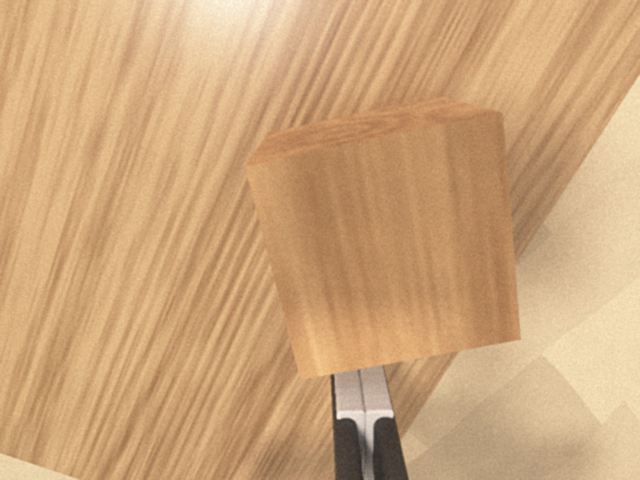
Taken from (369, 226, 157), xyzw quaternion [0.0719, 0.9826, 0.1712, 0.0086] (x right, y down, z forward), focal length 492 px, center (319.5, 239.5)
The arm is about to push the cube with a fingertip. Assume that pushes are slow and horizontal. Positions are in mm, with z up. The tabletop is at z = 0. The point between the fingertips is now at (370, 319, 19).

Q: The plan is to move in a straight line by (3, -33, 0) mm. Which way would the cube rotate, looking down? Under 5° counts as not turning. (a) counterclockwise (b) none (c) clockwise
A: c

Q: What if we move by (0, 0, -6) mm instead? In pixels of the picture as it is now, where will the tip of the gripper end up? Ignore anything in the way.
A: (352, 351)

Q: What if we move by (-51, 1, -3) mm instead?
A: (508, 340)

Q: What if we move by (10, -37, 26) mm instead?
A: (302, 302)

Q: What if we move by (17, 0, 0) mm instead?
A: (302, 369)
